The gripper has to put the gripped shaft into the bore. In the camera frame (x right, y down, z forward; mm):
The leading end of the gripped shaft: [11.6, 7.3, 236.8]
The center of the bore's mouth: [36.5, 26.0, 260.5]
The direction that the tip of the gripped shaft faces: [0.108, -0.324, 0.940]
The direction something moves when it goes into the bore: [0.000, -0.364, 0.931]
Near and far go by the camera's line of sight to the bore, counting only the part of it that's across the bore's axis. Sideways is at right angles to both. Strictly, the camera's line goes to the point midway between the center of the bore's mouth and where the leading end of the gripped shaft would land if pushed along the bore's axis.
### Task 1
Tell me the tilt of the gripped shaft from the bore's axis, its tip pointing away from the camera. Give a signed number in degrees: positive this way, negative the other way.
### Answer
4
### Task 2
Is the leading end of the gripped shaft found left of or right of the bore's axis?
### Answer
left
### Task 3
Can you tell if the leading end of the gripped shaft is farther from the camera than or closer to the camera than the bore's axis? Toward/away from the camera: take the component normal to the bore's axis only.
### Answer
closer
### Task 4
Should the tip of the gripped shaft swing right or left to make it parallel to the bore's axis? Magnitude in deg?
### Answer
left, 6°
